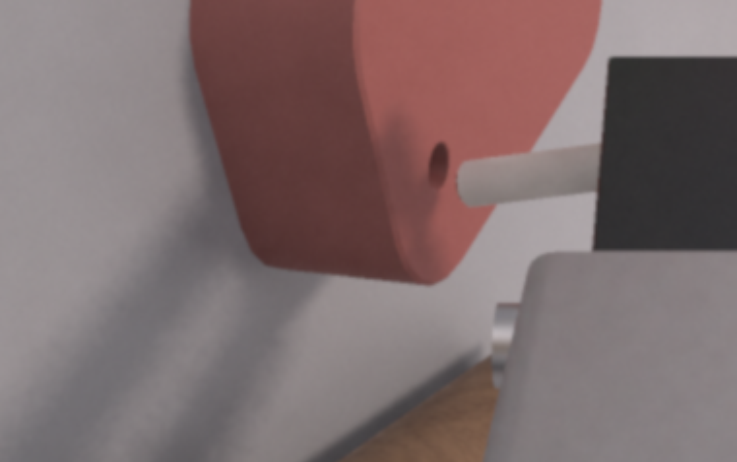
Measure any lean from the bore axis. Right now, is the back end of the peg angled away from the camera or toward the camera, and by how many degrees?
Toward the camera, 8 degrees

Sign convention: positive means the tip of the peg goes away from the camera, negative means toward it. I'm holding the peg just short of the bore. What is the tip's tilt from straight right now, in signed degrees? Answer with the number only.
8

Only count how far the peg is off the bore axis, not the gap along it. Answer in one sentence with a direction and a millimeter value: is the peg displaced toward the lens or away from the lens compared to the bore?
It is displaced 1.8 mm toward the lens.

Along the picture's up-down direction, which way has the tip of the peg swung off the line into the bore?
Downward

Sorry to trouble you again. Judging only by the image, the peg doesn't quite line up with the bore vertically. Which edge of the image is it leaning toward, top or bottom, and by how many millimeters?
Bottom, 1.5 mm

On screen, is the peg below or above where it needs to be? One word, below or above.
below
